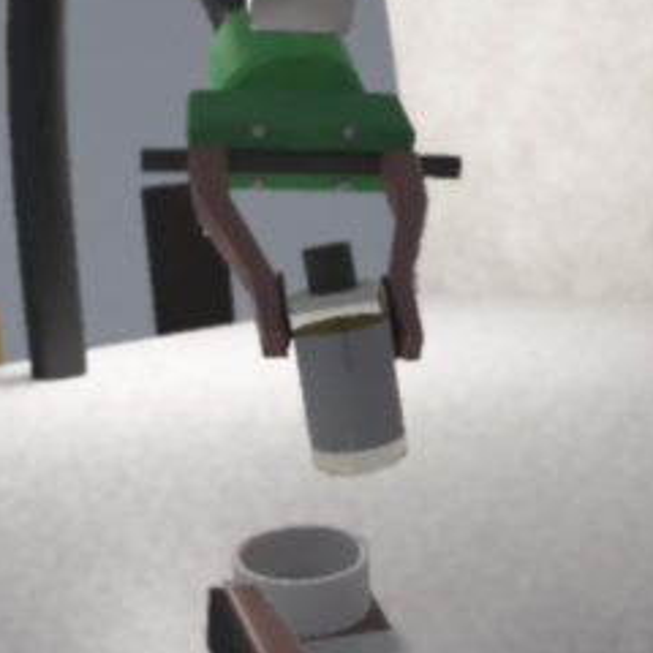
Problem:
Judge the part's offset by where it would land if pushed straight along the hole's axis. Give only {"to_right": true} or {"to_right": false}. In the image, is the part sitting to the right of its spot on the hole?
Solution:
{"to_right": true}

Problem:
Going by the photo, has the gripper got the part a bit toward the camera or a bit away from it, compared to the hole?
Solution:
A bit toward the camera, 4.4 mm.

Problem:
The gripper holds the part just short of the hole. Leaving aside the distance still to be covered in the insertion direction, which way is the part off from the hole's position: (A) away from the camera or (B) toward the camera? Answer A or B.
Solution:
B

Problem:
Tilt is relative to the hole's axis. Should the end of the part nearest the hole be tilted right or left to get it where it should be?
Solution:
left

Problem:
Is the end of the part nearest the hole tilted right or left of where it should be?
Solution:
right

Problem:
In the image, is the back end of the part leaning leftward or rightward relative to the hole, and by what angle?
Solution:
Leftward, 6.2°
